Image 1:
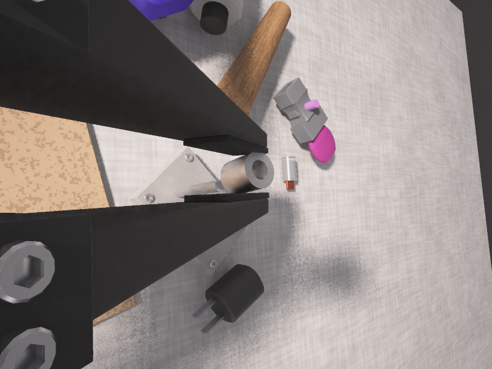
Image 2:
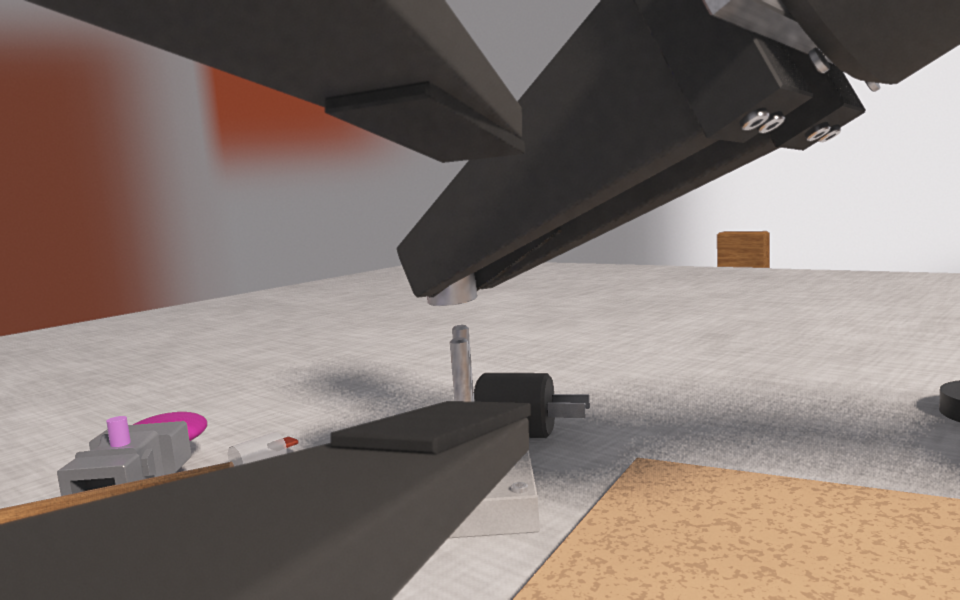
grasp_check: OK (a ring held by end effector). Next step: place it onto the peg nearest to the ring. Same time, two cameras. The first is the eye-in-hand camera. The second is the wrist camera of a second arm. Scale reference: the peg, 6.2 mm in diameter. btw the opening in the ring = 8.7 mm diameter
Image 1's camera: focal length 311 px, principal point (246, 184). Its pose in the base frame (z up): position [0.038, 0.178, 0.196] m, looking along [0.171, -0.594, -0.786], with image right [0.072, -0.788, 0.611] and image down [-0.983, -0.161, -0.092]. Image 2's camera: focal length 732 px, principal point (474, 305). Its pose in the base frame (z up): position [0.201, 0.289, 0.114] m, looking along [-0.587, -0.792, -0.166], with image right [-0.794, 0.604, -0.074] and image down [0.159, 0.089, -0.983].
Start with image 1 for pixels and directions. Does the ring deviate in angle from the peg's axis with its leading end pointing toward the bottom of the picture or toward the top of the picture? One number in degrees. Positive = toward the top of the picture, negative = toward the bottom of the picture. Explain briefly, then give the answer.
Leading end at (234, 177)
10 mm back along its center line: (247, 173)
If it were straight, that would be at (247, 175)
The difference has a component of 1.7 px toward the top of the picture
At about 2.21 px/mm, that's 1.7 / 2.21 = 0.8 mm
Its rear end leans asin(0.8 / 10) = 5° that way, so its leading end points toward the bottom of the picture
Answer: -5
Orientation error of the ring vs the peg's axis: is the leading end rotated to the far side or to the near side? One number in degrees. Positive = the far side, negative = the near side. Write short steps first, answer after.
Leading end at (234, 177)
10 mm back along its center line: (247, 173)
If it were straight, that would be at (247, 175)
The difference has a component of 0.2 px to the far side
At about 1.73 px/mm, that's 0.2 / 1.73 = 0.1 mm
Its rear end leans asin(0.1 / 10) = 1° that way, so its leading end points to the near side
Answer: -1
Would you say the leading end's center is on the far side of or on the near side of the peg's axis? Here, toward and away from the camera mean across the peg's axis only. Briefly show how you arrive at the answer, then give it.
Image 1: leading end at (234, 177), peg at (221, 185)
Image 2: leading end at (452, 300), peg at (458, 338)
Let g be the gap along the axis, d the offset away from image 1's camera, and s the offset downward in image 1
s ≈ -2.7 mm
In image 1 it looks 6.8 mm out along the axis: 0.55 g + 0.83 d + 0.01 s = 6.8
In image 2 it looks 12.8 mm out along the axis: 0.98 g + 0.13 d + 0.17 s = 12.8
Solving: g = 13.6 mm, d = -0.8 mm
Answer: Near side
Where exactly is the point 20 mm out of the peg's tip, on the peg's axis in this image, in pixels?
(245, 181)
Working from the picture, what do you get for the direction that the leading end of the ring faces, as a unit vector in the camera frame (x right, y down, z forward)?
[-0.61, 0.17, 0.78]
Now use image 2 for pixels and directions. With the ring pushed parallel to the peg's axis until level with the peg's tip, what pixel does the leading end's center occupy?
(455, 340)
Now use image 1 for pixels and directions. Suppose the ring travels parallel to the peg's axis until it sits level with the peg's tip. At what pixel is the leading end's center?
(219, 180)
